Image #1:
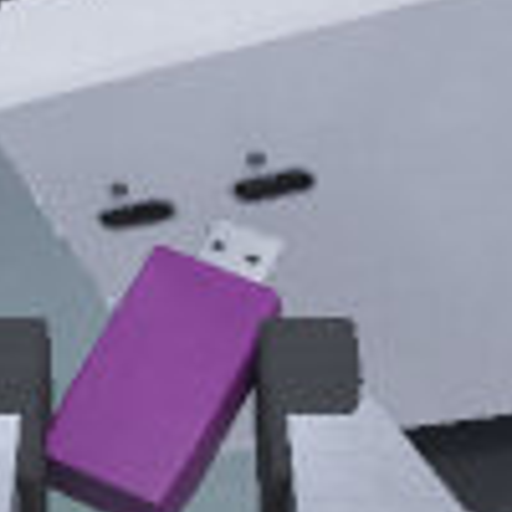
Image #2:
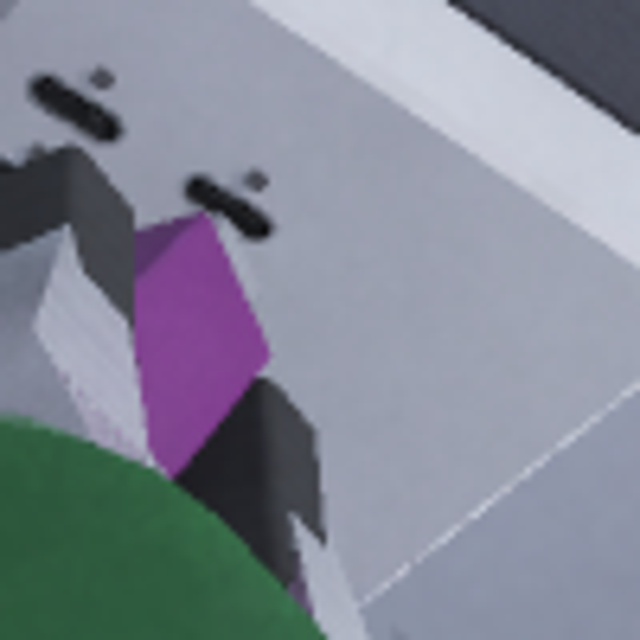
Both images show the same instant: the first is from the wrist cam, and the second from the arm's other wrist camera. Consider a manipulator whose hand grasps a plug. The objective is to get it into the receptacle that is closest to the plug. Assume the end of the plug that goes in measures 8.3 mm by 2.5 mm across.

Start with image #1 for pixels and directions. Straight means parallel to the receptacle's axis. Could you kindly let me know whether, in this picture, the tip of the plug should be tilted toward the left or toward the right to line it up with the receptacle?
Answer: The tip should be tilted toward the left.
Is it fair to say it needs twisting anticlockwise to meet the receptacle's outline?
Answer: Yes
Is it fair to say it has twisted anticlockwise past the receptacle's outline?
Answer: No
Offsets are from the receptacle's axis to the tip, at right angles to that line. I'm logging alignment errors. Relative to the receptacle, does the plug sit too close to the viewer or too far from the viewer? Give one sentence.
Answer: It sits too close to the viewer.
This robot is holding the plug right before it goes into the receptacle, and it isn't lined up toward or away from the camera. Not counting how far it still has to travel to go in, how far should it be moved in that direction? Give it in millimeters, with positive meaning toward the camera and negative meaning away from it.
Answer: -2.5 mm
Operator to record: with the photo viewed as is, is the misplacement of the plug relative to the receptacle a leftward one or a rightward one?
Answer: Leftward
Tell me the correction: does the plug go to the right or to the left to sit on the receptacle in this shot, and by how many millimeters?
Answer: To the right, 1.4 millimeters
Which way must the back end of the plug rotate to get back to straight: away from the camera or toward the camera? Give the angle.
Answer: Toward the camera, 10°
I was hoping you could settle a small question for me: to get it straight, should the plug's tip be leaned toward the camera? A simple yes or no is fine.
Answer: No
